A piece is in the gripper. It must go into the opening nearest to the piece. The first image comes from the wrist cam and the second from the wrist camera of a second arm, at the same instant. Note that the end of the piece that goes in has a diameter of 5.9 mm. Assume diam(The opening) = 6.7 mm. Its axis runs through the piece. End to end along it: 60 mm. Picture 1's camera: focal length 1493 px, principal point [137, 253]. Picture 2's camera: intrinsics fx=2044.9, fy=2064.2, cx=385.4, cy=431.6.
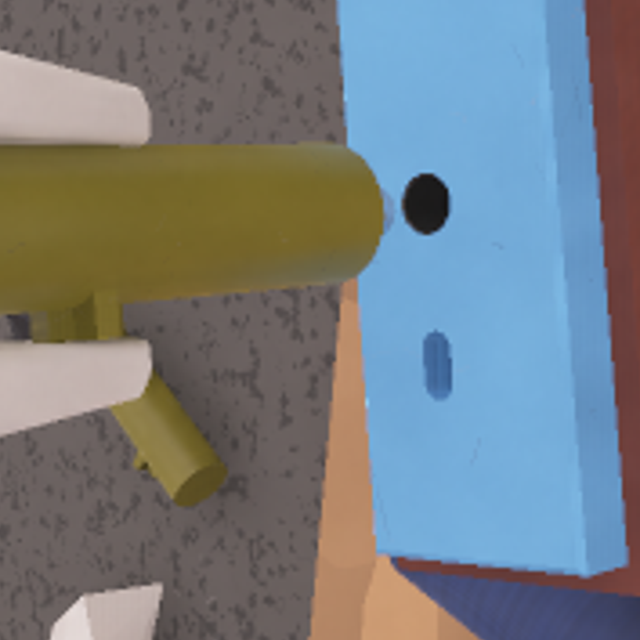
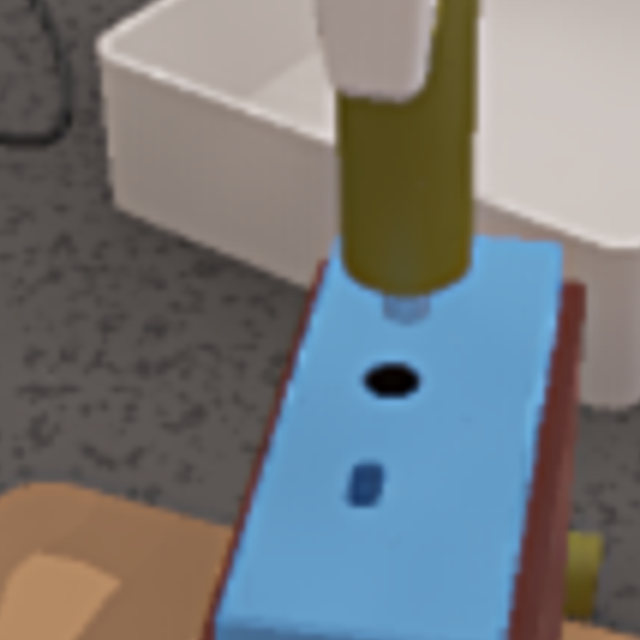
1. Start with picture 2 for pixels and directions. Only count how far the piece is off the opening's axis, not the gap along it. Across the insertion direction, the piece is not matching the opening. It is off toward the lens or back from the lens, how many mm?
Toward the lens, 1.3 mm.
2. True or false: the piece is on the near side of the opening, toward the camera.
True
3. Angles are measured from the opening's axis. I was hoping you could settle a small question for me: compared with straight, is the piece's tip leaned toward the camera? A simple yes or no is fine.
No
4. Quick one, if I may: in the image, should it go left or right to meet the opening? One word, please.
left
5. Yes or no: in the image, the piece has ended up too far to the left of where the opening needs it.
No
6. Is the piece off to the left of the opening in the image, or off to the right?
It's off to the right.
